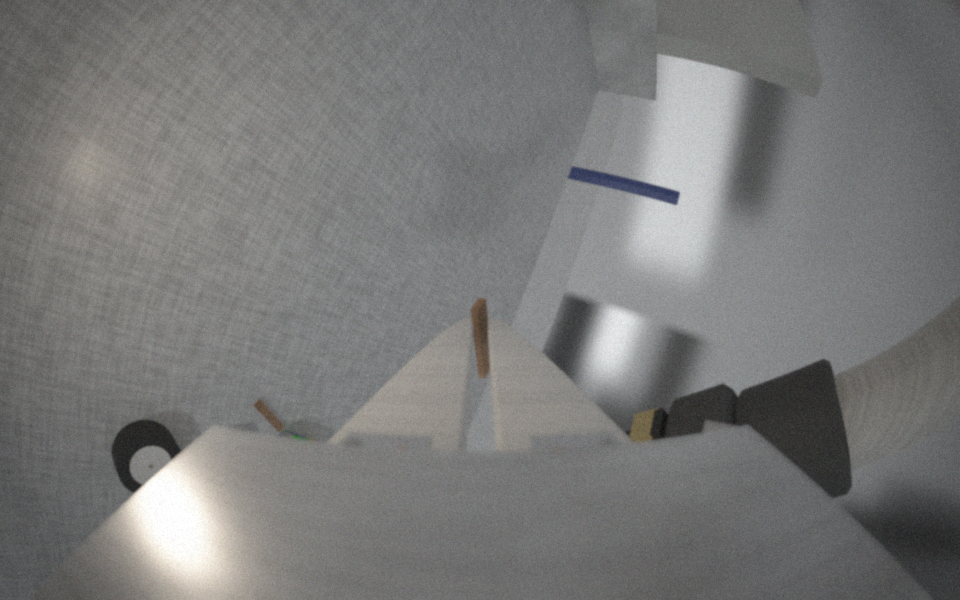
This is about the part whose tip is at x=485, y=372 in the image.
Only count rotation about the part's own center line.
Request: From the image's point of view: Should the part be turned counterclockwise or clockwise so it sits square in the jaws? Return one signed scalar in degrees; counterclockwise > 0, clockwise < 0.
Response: 27

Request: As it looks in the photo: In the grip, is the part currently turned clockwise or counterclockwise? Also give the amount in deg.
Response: Clockwise, 27°

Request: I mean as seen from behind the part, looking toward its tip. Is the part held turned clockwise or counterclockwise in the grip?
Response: Clockwise
